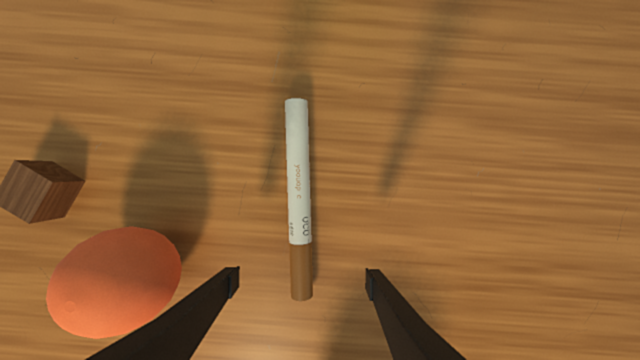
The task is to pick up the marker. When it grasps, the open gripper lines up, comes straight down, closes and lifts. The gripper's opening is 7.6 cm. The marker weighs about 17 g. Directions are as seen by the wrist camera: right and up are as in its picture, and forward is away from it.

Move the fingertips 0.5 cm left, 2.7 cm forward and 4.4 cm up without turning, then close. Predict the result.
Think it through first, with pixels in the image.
Open fingertips: [246, 199] and [351, 200]
Their height above the table: 0.8 cm
Way in: clear.
The fingers overlap it by 0.8 cm from their tips.
Width at the pads: 1.6 cm
Once gripped, the pads press on it about 5° from head-on.
Weight: about 17 g
Center of mass: [299, 200], 0.1 cm horizontally from the middle of where it's gripped
The pads can hold that.
Answer: It's held firmly, and lifts cleanly.
